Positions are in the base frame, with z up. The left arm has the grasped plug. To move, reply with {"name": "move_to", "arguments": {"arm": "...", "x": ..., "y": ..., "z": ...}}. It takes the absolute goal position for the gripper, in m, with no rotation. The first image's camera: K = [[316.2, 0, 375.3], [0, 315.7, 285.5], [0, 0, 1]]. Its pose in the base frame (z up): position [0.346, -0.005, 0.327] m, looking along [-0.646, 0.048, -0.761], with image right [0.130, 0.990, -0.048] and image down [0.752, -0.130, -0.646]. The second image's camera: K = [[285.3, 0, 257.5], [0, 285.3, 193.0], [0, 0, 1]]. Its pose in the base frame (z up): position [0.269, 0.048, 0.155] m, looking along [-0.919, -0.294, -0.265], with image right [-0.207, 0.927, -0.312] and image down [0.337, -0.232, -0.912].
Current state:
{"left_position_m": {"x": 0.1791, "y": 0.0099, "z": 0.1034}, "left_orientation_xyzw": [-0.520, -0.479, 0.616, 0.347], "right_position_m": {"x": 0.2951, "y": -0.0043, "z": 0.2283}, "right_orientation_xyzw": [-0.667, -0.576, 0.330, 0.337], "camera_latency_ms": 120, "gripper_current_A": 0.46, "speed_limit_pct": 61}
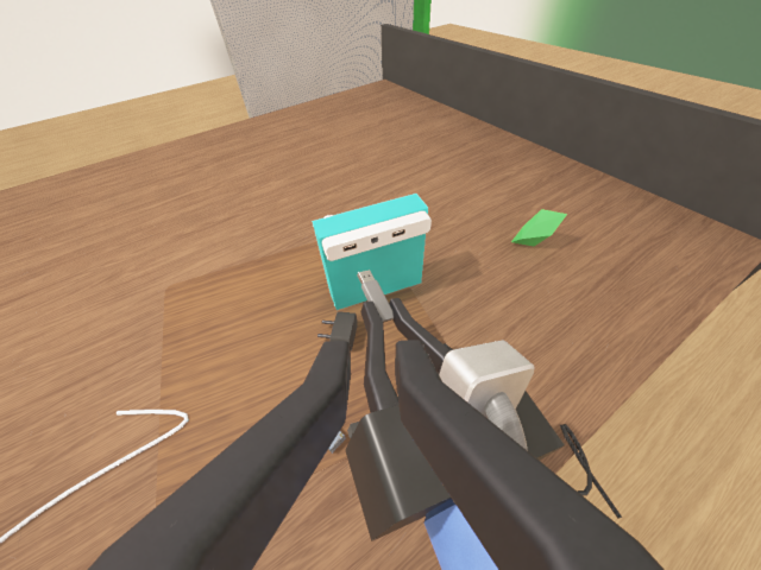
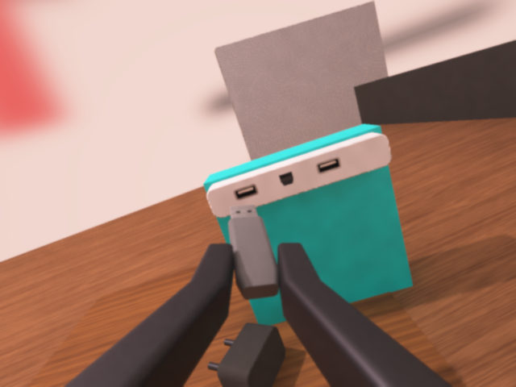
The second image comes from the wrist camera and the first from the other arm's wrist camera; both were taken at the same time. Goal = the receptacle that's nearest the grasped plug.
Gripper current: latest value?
0.46 A
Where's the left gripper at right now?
{"x": 0.1791, "y": 0.0099, "z": 0.1034}
